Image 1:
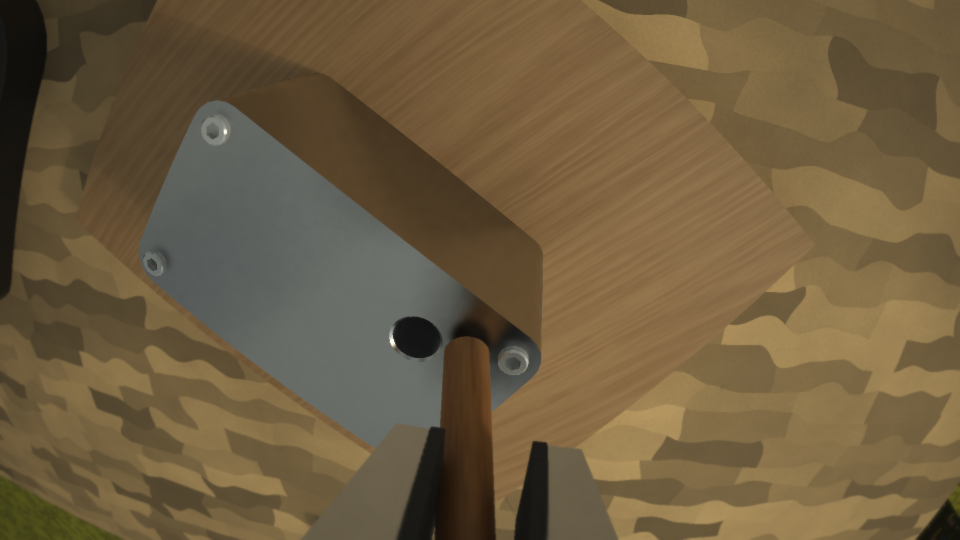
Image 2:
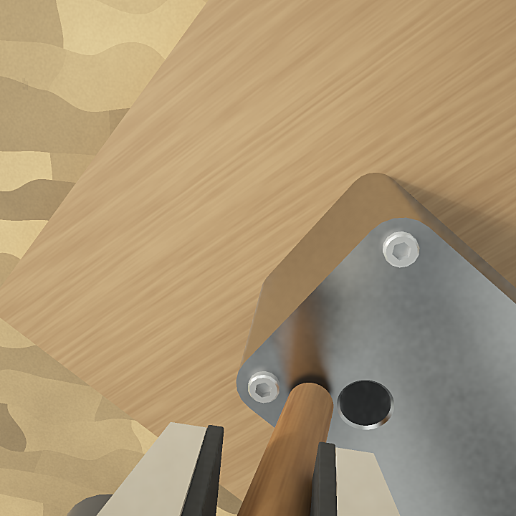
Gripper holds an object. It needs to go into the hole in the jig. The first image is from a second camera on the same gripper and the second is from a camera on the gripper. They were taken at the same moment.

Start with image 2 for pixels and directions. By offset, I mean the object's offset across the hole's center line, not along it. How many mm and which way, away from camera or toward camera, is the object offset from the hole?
1.8 mm toward the camera.
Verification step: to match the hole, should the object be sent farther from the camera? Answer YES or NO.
YES
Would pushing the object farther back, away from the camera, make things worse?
No
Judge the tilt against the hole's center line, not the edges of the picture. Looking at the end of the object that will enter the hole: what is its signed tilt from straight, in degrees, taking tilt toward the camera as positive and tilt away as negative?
-9.2°
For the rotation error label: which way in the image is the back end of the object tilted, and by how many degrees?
Left, 6.1°
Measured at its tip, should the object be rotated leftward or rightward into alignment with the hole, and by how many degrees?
Leftward, 6.1°
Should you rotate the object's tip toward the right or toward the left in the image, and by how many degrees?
Toward the left, 6.1°
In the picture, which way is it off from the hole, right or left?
left
